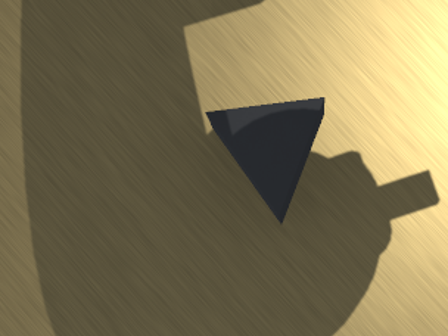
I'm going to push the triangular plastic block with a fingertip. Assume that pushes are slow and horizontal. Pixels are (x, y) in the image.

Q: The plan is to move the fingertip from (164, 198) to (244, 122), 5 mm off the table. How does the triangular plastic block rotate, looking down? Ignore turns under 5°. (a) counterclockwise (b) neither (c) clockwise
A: c
